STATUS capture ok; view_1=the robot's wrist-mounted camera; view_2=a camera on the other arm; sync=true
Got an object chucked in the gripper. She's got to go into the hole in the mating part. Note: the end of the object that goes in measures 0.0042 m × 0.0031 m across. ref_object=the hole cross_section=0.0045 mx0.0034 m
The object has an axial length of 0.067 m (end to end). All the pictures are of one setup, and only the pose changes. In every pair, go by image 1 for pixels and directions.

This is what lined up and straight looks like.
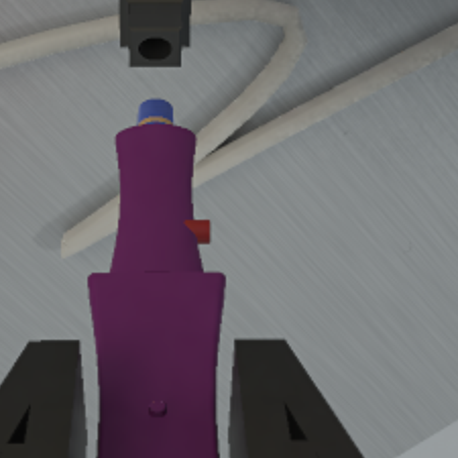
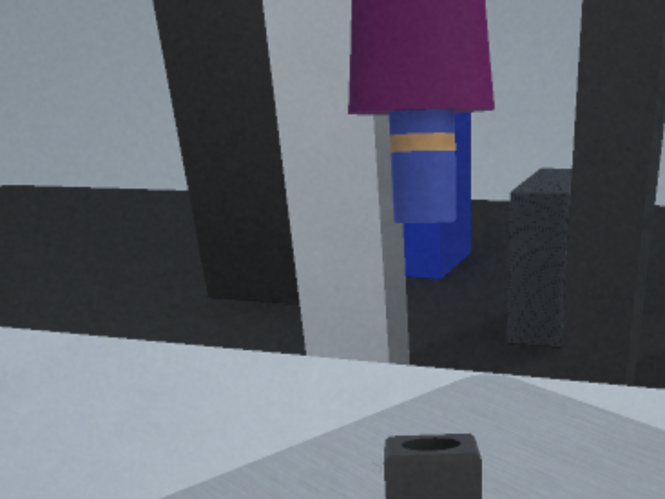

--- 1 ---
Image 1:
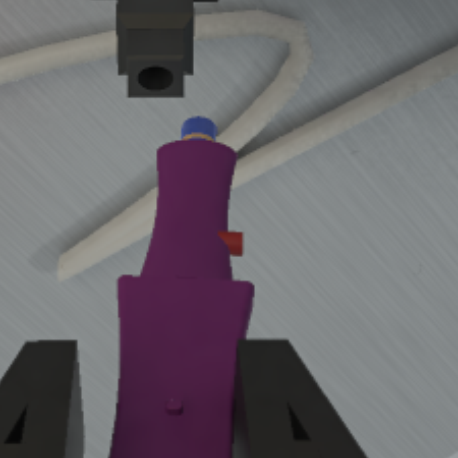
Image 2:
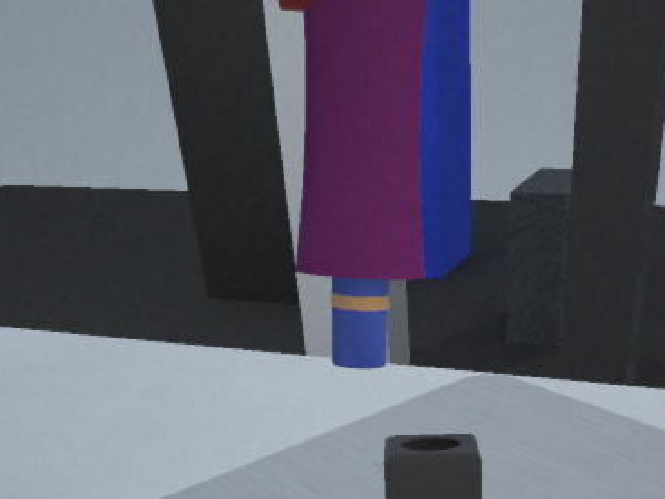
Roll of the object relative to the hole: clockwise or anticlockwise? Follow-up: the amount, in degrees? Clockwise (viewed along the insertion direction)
0°
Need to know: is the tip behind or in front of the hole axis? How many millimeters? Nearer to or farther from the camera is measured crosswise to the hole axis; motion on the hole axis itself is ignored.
Behind, 3.9 mm

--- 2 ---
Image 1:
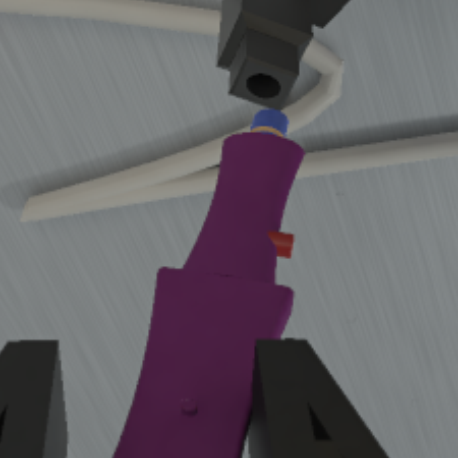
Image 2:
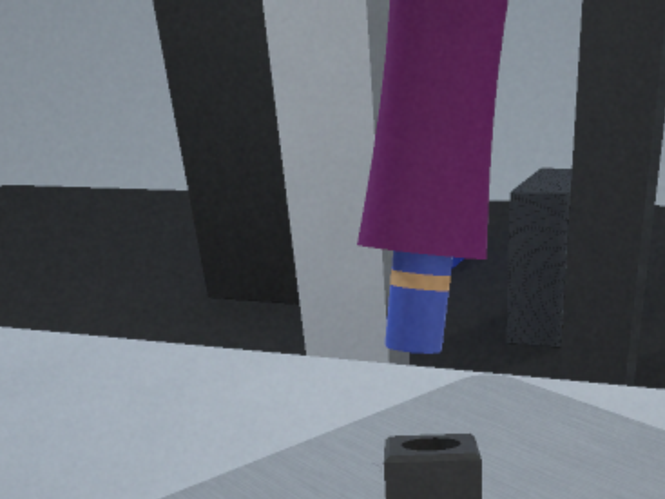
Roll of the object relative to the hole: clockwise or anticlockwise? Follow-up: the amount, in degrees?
Anticlockwise, 19°
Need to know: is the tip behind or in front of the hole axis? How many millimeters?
Behind, 0.4 mm
